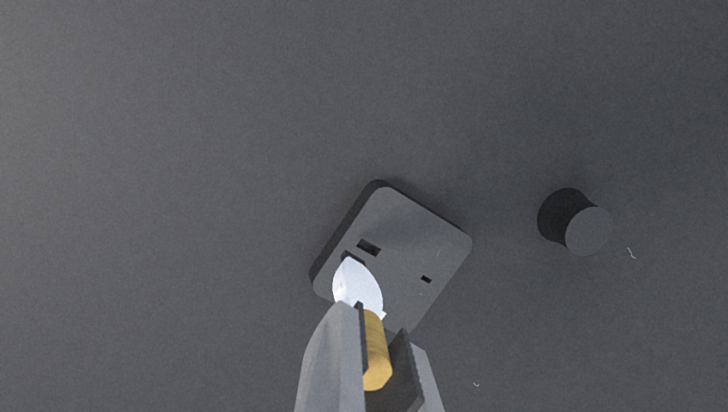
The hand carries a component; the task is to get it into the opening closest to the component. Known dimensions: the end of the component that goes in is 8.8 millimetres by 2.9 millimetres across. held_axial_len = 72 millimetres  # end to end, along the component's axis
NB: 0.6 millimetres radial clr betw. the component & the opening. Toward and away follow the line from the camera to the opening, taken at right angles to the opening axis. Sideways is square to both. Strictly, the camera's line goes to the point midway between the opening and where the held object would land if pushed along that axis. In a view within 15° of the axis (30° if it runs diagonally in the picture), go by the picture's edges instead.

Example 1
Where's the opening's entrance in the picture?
(368, 247)

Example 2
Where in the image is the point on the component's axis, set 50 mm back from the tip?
(362, 326)

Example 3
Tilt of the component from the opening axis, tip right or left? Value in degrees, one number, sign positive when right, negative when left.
8

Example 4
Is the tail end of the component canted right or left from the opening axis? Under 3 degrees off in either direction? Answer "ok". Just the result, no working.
left

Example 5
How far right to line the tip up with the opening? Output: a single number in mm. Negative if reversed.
7.3

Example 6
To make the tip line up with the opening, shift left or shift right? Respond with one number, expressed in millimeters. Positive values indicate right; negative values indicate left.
7.3

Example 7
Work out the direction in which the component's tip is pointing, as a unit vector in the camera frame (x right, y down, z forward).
[-0.07, -0.31, 0.95]

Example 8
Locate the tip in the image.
(352, 258)

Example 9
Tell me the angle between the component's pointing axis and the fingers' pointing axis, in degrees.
5 degrees

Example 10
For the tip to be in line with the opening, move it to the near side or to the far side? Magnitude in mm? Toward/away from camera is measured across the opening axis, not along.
far side, 7.5 mm

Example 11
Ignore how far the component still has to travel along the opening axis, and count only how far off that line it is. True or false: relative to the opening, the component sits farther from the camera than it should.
False

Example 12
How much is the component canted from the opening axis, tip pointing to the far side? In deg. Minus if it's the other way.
7

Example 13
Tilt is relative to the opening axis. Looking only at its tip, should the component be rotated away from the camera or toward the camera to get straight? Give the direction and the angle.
Toward the camera, 7°

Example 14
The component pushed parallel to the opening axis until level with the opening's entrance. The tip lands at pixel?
(344, 242)
